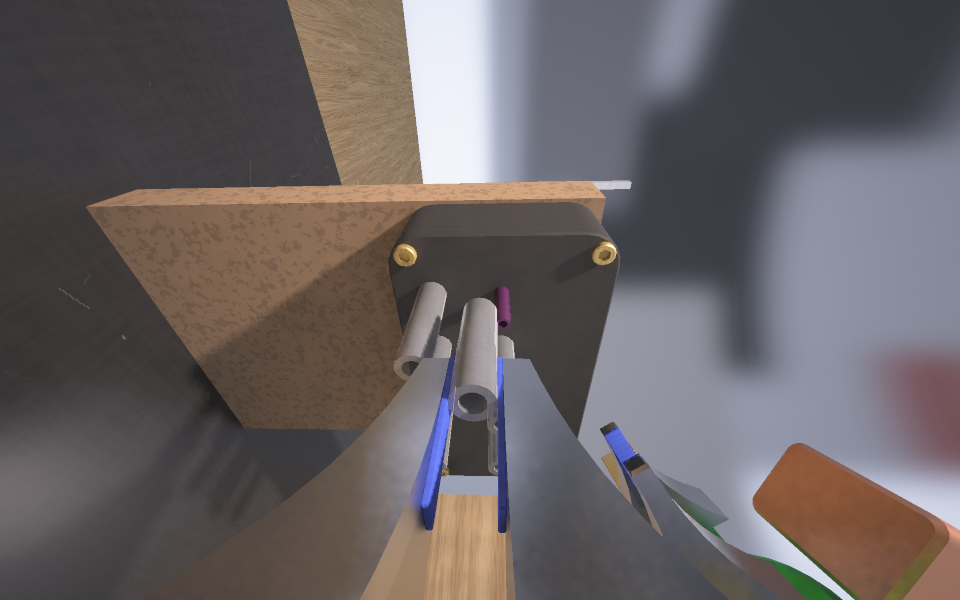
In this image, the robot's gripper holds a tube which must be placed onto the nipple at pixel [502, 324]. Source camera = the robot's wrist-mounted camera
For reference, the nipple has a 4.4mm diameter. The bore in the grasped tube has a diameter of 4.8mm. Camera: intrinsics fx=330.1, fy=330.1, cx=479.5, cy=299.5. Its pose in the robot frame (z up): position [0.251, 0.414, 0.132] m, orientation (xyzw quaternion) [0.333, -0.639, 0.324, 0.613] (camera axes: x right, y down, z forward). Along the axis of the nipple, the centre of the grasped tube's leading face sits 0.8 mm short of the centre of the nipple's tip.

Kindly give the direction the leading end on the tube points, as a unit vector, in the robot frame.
[-0.11, -0.99, 0.01]
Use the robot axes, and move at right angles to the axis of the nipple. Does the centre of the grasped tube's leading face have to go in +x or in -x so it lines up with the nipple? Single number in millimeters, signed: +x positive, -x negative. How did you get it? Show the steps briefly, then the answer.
Move right ≈ 5.5 mm, along [0.00, 0.00, 1.00]
Move away from the camera ≈ 4.4 mm, along [-1.00, 0.00, 0.00]
x: 5.5 × 0.0 + 4.4 × -1.0 = -4.4 mm
Final answer: -4.4
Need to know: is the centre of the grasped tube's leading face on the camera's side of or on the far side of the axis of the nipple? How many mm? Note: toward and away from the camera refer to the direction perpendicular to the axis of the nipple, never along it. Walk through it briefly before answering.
Leading end at [480, 312], nipple at [502, 324]
Gap along the axis ≈ 0.8 mm
Pushed straight on, it lands at [480, 310]
Its miss has a component of 14.3 px towards the camera
Scale that way ≈ 3.25 px/mm
Offset = 14.3 / 3.25 = 4.4 mm
Final answer: camera's side, 4.4 mm
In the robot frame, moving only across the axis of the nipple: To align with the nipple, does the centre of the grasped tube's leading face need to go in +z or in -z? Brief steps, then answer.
Move right ≈ 5.5 mm, along [0.00, 0.00, 1.00]
Move away from the camera ≈ 4.4 mm, along [-1.00, 0.00, 0.00]
z: 5.5 × 1.0 + 4.4 × 0.0 = 5.5 mm
Final answer: +z
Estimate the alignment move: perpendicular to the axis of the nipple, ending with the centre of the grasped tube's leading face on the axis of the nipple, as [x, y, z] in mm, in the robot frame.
[-4.4, 0.0, 5.5]
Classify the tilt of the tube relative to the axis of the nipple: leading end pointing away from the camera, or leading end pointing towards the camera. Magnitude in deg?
away, 6°
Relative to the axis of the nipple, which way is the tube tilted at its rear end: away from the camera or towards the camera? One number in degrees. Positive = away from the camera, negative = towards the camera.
-6
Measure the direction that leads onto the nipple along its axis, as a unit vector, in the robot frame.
[0.00, -1.00, 0.00]
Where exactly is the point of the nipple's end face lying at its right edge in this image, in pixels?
[509, 324]
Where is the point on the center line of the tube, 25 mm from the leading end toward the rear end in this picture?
[474, 385]
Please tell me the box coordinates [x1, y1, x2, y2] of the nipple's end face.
[496, 319, 509, 329]
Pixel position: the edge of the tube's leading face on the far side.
[480, 326]
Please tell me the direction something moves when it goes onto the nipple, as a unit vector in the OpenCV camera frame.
[0.03, -0.57, 0.82]
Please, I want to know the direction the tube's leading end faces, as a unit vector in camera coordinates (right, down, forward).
[0.04, -0.47, 0.88]
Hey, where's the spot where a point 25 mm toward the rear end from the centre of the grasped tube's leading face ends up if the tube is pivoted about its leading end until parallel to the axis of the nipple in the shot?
[476, 397]
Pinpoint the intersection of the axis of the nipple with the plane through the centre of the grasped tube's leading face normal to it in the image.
[502, 326]
